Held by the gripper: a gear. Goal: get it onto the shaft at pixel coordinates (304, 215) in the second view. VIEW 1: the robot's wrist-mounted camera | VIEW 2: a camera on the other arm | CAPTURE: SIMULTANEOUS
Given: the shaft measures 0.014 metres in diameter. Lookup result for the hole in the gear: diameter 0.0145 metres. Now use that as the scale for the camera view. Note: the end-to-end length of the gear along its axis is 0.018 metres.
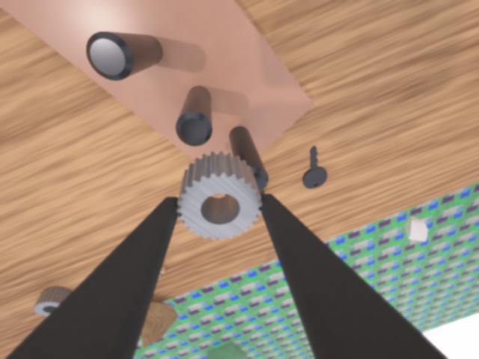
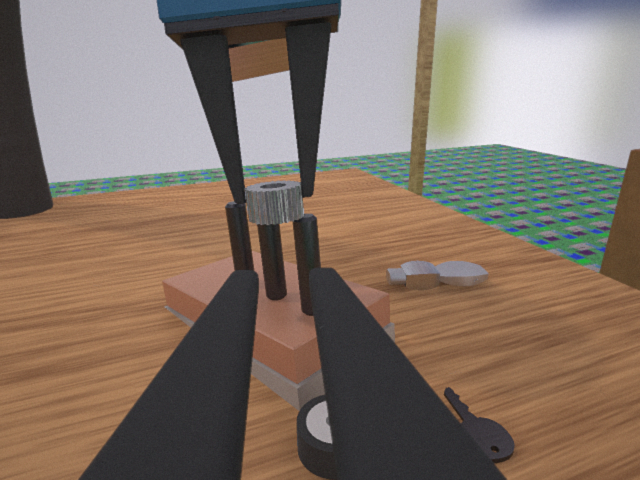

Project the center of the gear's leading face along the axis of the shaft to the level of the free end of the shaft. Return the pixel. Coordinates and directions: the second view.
[276, 217]

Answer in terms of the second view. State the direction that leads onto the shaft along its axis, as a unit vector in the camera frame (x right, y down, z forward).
[0.08, 0.95, 0.31]

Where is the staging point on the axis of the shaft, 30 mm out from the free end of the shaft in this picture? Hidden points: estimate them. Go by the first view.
[269, 230]

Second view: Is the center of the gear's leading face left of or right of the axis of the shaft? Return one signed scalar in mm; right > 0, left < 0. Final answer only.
-15.6

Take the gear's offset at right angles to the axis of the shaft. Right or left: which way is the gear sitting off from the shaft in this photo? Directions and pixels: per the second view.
left

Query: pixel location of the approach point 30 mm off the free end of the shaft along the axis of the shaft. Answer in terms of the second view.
[299, 161]

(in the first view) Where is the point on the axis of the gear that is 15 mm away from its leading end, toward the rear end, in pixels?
[220, 205]

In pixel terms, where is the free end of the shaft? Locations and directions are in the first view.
[254, 183]

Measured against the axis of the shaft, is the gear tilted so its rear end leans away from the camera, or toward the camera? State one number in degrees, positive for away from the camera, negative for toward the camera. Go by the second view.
0

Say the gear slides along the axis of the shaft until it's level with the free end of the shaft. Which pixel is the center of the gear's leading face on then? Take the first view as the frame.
[218, 183]

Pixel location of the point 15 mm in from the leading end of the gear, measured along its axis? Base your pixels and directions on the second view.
[273, 190]

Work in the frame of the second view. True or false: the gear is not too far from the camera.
False

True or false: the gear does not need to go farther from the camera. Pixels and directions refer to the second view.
True

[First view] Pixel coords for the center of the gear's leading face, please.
[218, 184]

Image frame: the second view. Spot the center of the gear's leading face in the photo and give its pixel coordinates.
[276, 217]
